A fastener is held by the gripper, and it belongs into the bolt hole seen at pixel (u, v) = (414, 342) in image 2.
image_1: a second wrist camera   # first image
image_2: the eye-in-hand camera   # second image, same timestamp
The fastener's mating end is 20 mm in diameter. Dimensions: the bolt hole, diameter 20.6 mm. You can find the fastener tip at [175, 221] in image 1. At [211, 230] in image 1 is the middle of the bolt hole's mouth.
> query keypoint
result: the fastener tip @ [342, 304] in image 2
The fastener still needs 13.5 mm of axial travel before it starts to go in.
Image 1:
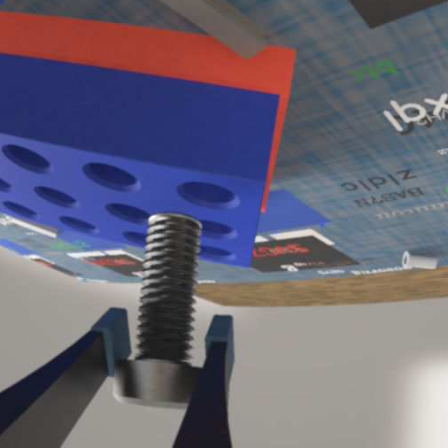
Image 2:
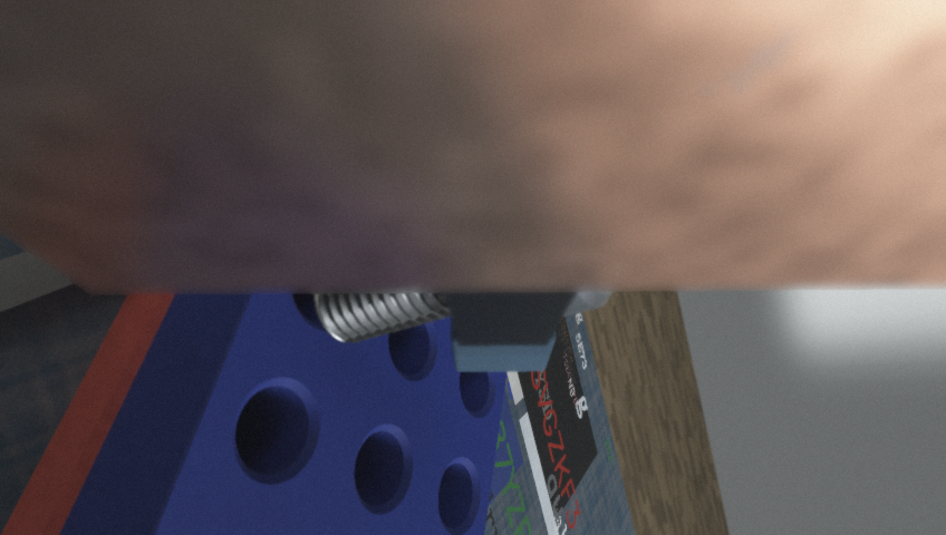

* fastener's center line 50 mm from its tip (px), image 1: [163, 360]
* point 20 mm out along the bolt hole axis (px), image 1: [203, 271]
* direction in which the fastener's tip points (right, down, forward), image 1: [0.00, -0.83, 0.56]
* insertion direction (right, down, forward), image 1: [0.12, -0.83, 0.54]
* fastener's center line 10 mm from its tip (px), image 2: [372, 295]
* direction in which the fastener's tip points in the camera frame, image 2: [-0.82, 0.26, 0.50]
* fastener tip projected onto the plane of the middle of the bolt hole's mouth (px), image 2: [306, 310]
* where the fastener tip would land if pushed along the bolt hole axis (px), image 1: [183, 188]
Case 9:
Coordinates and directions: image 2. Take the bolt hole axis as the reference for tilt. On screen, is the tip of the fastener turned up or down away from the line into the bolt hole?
down
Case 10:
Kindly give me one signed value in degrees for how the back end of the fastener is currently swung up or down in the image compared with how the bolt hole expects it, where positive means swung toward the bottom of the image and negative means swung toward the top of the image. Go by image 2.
-7°
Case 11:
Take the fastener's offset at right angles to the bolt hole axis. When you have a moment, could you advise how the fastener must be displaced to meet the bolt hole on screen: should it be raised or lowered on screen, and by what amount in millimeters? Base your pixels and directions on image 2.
Lowered, 12.9 mm
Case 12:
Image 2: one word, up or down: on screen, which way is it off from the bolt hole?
up
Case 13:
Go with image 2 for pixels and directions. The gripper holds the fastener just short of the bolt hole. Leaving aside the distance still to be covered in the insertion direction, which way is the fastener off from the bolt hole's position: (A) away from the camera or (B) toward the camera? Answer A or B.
B
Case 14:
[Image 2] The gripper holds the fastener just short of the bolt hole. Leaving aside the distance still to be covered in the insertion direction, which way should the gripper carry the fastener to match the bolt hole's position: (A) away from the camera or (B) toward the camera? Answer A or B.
A
